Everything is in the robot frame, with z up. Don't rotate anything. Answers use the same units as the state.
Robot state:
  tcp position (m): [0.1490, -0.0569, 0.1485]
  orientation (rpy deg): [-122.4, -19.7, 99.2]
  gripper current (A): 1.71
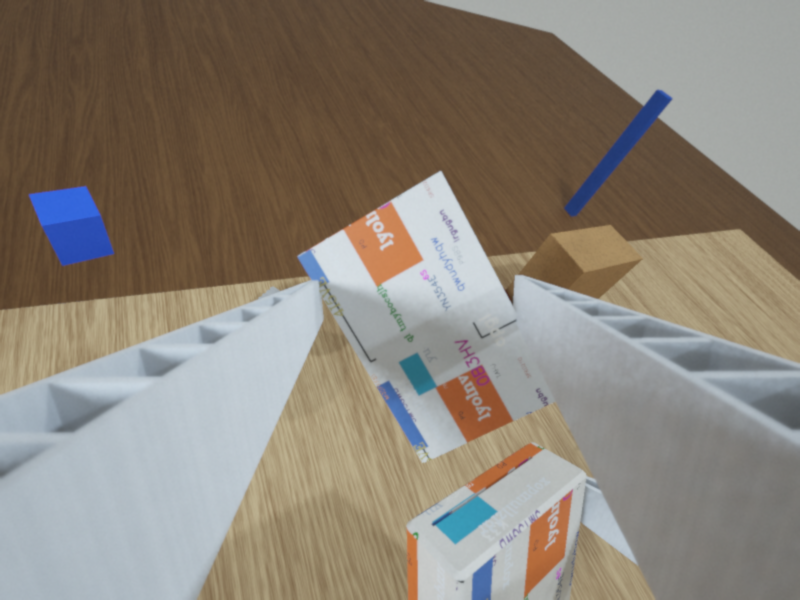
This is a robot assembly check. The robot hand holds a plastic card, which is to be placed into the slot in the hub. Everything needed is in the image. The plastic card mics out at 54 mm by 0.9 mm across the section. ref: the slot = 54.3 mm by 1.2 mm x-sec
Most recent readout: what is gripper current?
1.71 A
